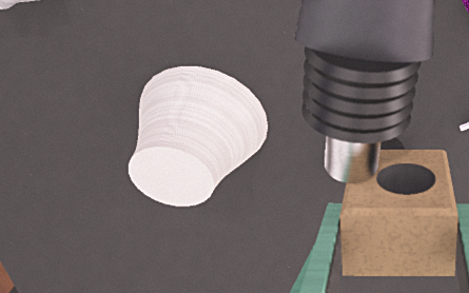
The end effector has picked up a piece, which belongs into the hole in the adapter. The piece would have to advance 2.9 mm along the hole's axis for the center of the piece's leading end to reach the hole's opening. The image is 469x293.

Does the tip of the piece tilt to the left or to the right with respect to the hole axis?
Left
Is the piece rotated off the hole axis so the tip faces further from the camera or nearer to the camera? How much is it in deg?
Further, 10 degrees
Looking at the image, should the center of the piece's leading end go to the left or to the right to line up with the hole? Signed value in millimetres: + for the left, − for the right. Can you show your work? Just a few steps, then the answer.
Tip at [350, 166], hole at [406, 178]
Gap along the axis ≈ 2.9 mm
Pushed straight in, it lands at [351, 174]
Its miss has a component of 54.8 px to the left
Scale that way ≈ 3.45 px/mm
Offset = 54.8 / 3.45 = 15.9 mm
Answer: -15.9
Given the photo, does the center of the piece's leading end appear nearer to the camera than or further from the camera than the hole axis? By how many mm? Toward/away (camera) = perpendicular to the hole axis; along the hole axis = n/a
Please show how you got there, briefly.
Tip at [350, 166], hole at [406, 178]
Gap along the axis ≈ 2.9 mm
Pushed straight in, it lands at [351, 174]
Its miss has a component of 4.4 px further from the camera
Scale that way ≈ 1.81 px/mm
Offset = 4.4 / 1.81 = 2.4 mm
Answer: Further, 2.4 mm
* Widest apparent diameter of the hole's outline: 60 px
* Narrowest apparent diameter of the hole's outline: 32 px
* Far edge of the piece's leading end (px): [352, 150]
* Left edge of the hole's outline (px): [376, 178]
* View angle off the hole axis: 59 degrees
